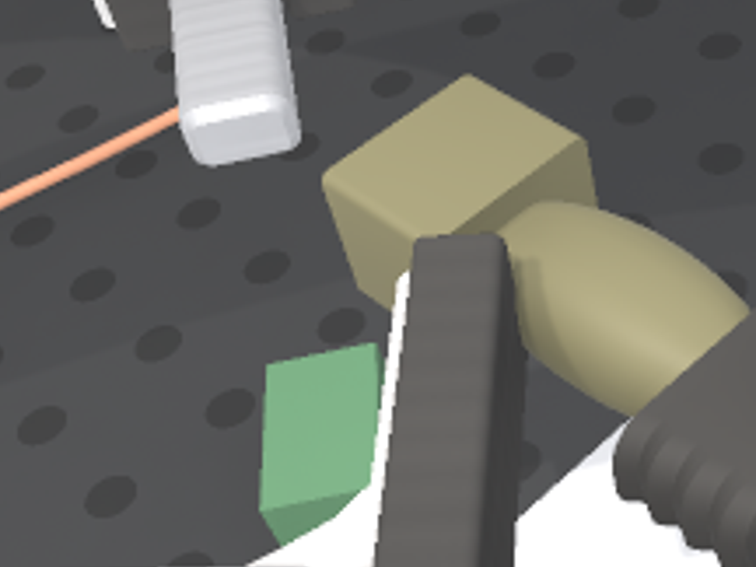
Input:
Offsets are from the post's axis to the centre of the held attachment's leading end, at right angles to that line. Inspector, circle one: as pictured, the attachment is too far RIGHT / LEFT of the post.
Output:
Right

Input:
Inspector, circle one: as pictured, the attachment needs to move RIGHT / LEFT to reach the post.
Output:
Left

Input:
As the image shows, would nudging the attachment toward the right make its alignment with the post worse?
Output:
Yes

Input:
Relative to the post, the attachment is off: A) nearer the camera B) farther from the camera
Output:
A

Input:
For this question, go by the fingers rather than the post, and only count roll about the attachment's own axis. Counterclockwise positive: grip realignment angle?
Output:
-3°

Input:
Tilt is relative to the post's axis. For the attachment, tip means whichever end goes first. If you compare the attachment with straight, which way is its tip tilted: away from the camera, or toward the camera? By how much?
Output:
Away from the camera, 9 degrees

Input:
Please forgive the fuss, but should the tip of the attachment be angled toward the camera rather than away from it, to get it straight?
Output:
Yes

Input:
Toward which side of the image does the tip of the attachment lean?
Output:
Left

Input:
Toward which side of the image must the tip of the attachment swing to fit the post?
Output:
Right
